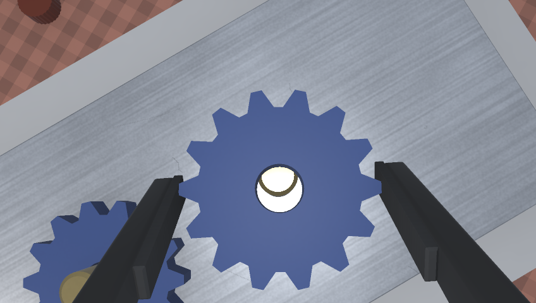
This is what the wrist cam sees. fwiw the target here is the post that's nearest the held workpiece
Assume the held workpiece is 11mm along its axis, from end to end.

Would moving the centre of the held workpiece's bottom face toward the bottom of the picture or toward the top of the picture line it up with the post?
up

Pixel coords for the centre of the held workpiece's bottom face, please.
(279, 189)

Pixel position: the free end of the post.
(277, 175)

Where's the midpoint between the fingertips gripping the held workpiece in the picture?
(278, 180)

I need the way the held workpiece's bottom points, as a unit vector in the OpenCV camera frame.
[0.03, 0.09, 1.00]

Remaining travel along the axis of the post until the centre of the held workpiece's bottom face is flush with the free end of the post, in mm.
Can't tell exactly when looking along the axis: about 0 to 8 mm. A look from the side would help.

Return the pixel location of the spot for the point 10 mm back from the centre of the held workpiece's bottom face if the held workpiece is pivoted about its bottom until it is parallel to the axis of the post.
(279, 188)

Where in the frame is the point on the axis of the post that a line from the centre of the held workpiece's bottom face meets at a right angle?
(277, 175)

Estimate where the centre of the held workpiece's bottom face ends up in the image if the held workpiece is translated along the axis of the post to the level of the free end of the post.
(279, 189)
